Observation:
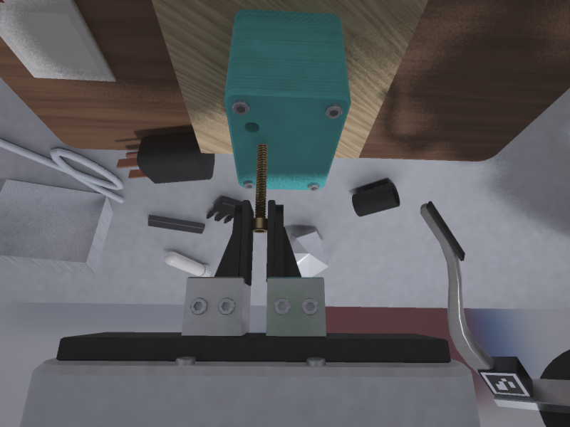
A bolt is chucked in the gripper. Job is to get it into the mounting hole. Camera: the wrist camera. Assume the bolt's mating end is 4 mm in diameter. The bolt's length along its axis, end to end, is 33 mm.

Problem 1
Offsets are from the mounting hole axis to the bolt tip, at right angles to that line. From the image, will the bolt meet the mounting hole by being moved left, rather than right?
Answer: Yes
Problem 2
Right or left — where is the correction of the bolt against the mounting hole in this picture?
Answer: Left
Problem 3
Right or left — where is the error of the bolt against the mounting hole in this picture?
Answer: Right
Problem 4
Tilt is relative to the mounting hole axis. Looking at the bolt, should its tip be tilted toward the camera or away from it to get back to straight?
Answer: away
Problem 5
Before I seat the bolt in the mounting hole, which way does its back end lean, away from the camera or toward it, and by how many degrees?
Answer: Away from the camera, by 8 degrees.
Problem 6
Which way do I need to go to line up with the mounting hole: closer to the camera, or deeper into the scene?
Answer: Closer to the camera.
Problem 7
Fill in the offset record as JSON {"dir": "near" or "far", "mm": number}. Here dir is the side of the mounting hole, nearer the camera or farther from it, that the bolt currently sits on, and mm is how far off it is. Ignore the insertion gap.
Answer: {"dir": "far", "mm": 7.8}
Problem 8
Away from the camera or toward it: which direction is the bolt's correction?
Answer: Toward the camera.
